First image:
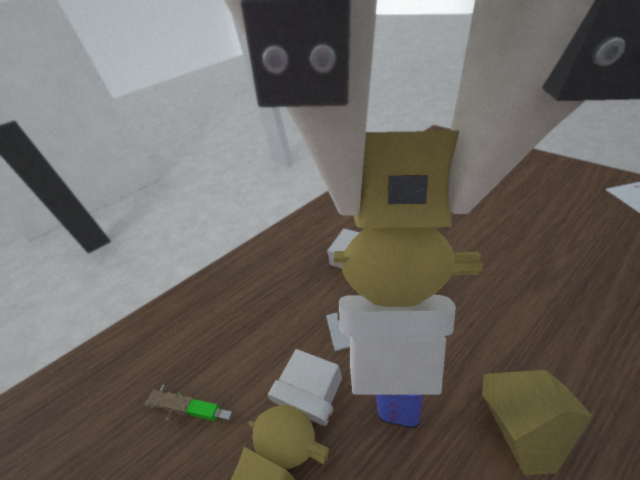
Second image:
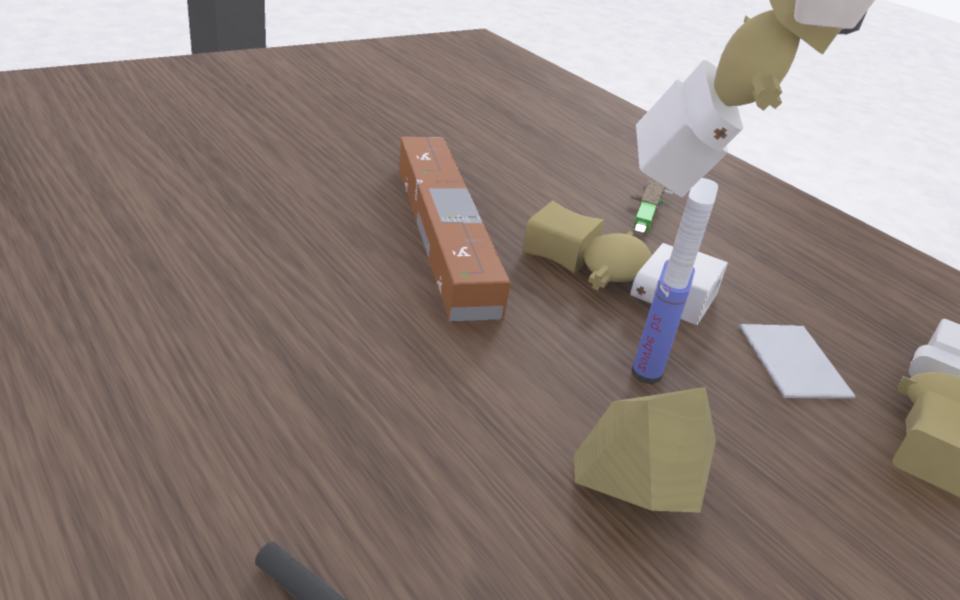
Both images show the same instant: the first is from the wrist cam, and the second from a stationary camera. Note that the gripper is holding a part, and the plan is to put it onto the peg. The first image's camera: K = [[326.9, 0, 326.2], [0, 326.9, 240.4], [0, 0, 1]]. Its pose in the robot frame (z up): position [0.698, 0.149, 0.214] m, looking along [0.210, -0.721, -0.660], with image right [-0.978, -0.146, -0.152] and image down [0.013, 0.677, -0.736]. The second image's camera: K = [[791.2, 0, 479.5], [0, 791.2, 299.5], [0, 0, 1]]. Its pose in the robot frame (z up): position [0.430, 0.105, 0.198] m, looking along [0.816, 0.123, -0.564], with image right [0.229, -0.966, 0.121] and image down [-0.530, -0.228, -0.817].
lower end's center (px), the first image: (392,377)
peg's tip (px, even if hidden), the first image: (397,344)
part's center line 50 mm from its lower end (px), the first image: (398,254)
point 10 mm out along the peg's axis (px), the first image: (397,332)
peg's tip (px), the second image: (703,190)
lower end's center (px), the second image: (658,160)
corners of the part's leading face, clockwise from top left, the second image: (635,123), (675,150), (682,199), (639,170)
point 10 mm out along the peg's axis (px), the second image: (711,165)
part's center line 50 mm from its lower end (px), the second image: (763,49)
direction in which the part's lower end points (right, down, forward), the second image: [-0.53, 0.59, 0.60]
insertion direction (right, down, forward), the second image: [-0.12, 0.82, 0.56]
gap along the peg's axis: 6.8 mm
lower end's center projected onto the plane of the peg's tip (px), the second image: (653,177)
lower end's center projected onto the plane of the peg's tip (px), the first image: (392,385)
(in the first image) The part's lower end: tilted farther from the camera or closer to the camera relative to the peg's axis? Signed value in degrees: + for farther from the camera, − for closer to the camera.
-26.9
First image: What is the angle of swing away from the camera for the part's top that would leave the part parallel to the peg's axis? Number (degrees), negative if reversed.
-26.9
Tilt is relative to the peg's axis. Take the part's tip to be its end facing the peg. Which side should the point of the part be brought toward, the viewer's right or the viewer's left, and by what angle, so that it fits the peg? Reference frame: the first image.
The viewer's right, 3.6°
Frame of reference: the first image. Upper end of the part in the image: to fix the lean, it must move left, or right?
left
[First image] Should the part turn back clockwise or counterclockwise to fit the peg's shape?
clockwise
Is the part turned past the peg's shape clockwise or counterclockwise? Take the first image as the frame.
counterclockwise
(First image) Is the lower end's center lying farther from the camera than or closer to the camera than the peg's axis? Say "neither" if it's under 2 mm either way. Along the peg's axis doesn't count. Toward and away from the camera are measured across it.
closer
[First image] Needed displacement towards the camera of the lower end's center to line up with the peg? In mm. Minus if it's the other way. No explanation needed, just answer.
-18.1
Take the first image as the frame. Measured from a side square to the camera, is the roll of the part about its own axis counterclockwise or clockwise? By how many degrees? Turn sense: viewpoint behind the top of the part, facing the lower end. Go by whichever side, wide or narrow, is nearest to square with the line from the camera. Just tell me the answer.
counterclockwise, 11.8°
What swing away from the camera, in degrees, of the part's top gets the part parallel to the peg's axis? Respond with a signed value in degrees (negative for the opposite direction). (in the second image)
0.9
